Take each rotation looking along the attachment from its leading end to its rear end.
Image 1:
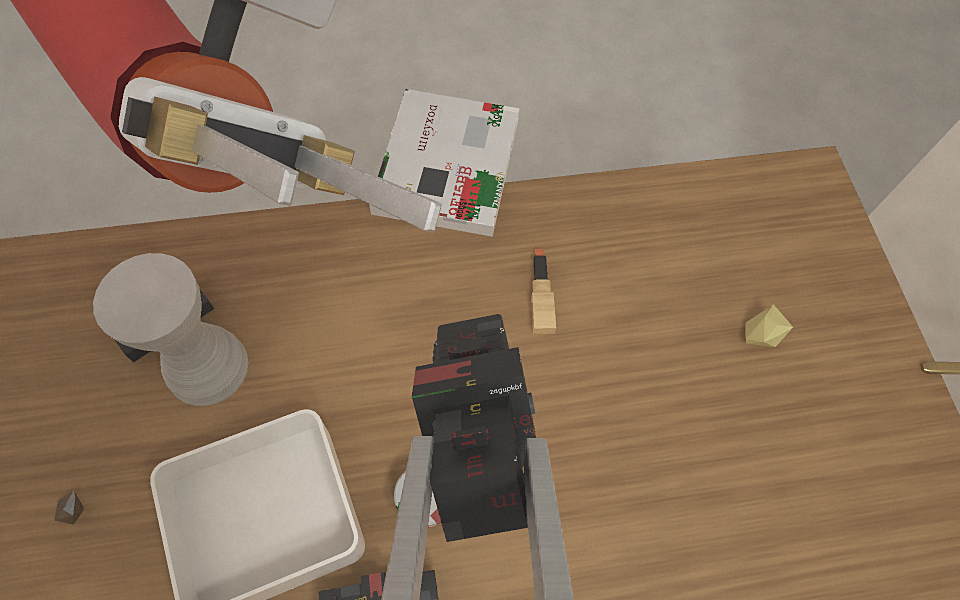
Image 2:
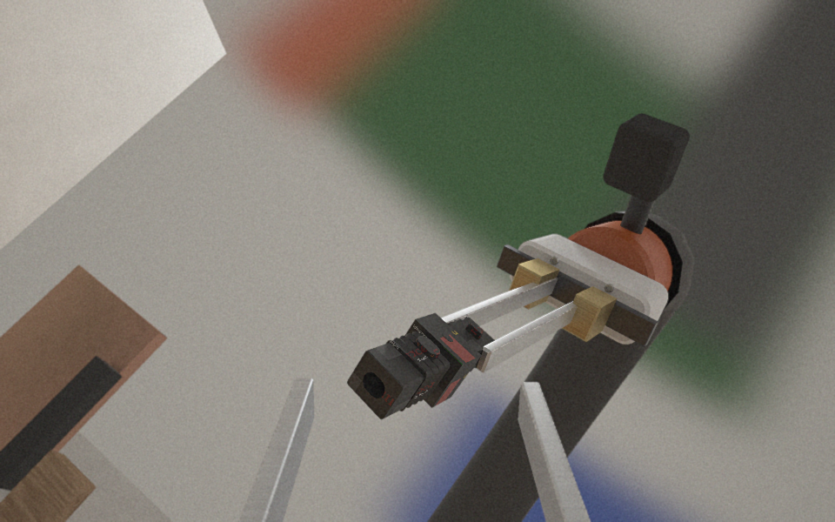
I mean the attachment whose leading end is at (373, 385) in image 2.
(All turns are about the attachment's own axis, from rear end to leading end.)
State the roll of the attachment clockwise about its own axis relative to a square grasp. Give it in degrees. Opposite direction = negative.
+12
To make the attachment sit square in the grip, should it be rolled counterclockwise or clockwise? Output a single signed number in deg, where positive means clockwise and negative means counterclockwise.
-12
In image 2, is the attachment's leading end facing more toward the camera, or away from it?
Toward
